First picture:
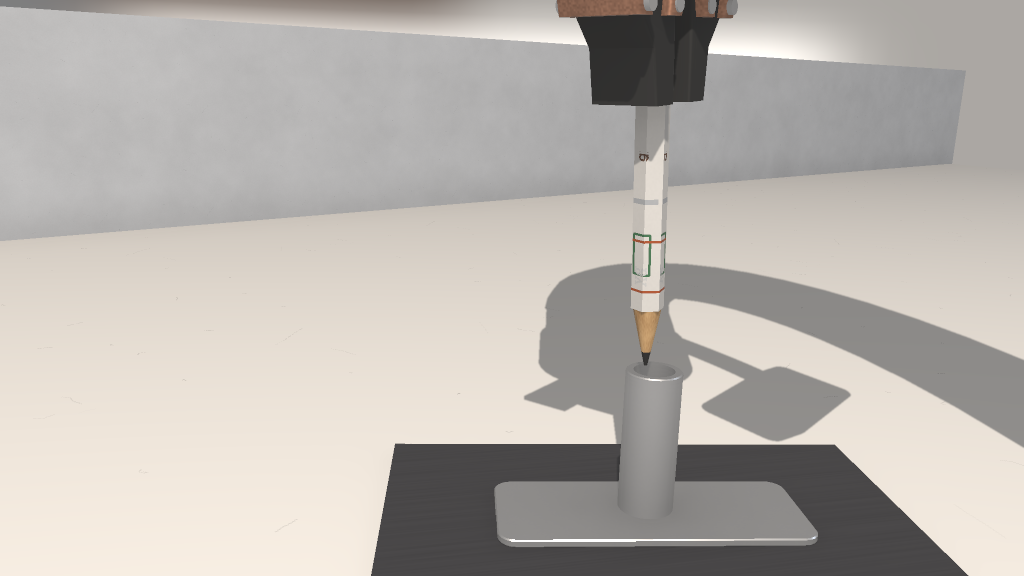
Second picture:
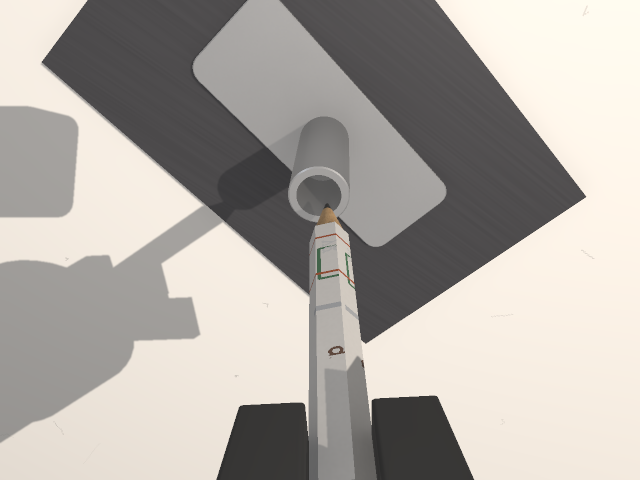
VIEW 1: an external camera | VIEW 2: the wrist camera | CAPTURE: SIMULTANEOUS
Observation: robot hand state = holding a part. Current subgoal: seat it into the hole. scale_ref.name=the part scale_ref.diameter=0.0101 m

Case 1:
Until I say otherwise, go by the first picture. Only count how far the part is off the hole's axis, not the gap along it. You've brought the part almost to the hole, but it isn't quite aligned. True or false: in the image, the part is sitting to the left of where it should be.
True
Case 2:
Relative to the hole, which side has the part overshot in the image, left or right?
Left
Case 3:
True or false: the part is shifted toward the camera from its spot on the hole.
True
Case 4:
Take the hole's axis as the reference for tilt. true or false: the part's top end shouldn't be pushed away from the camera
false
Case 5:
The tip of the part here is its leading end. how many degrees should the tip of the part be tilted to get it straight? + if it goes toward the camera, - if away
+2°
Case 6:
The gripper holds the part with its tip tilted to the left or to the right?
The tip is tilted to the right.
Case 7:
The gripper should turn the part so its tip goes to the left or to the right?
So the tip goes to the left.
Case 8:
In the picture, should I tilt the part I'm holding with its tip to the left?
Yes
